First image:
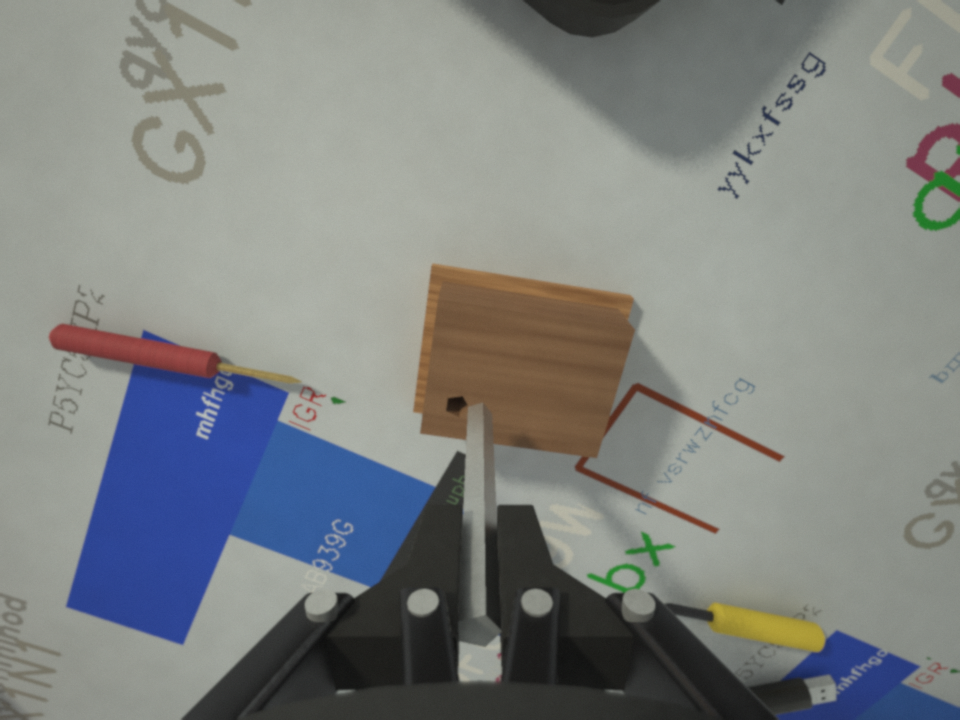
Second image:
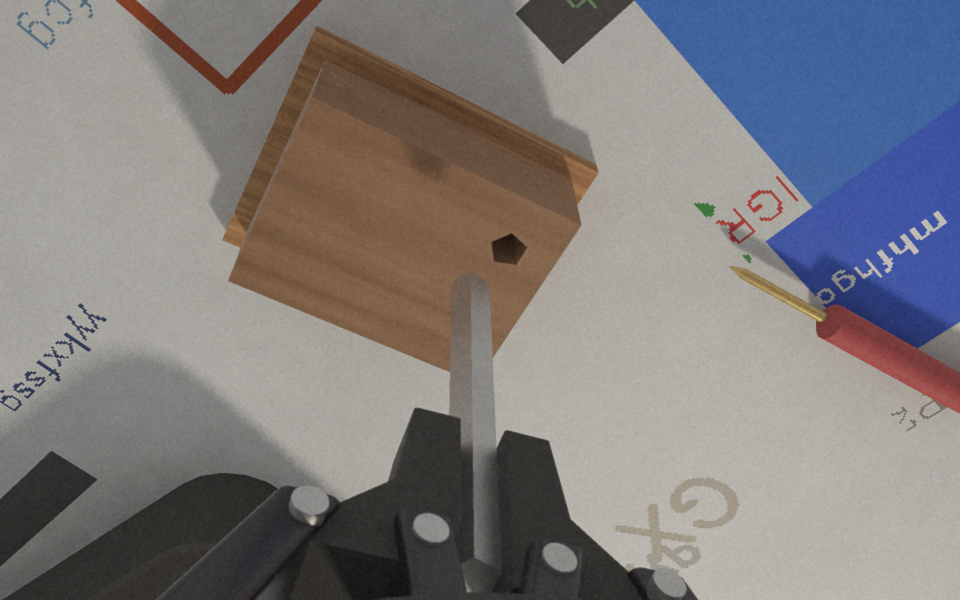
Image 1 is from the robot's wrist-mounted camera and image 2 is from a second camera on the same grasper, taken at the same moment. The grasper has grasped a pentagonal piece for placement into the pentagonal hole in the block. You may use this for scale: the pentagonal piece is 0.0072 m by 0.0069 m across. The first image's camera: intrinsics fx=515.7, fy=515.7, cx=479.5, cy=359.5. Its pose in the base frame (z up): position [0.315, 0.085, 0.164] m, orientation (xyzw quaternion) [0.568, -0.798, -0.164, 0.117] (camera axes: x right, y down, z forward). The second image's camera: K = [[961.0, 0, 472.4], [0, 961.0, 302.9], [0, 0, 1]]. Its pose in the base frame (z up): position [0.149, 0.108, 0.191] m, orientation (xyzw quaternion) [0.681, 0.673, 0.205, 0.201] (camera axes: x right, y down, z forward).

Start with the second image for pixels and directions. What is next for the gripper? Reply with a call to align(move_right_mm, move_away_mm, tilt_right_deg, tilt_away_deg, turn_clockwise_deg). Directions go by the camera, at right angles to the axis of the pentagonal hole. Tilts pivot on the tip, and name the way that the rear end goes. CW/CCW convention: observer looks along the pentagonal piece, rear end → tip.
align(7.7, -1.1, 0, 0, 9)
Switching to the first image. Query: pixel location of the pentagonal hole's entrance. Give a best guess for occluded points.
(457, 406)
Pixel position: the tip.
(478, 413)
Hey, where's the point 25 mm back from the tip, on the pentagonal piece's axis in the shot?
(478, 465)
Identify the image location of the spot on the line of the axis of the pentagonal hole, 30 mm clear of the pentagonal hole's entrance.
(452, 462)
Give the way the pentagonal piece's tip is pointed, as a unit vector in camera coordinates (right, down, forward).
[0.00, -0.39, 0.92]
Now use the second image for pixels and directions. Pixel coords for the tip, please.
(470, 287)
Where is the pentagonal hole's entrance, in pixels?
(508, 249)
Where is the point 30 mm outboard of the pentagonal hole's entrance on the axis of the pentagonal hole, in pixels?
(514, 336)
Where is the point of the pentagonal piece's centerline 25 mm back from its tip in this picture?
(471, 367)
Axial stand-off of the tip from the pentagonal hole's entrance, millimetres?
11.7 mm
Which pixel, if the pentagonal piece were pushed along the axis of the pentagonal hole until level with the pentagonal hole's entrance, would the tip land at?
(469, 256)
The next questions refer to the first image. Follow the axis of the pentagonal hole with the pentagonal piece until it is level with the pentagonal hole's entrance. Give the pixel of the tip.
(479, 394)
